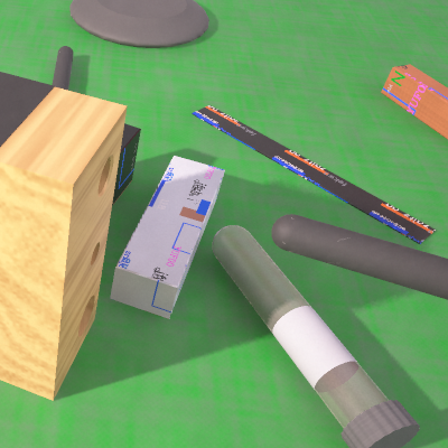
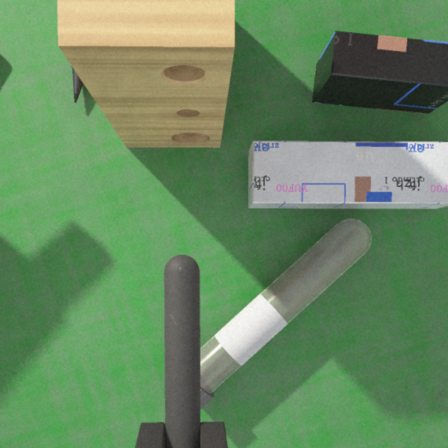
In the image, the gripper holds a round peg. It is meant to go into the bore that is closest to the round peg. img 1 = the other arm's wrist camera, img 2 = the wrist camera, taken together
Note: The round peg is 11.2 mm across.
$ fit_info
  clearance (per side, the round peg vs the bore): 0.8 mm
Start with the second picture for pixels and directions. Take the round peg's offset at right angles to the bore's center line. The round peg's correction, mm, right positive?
1 mm
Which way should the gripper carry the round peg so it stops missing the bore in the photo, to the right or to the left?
It should carry it to the right.
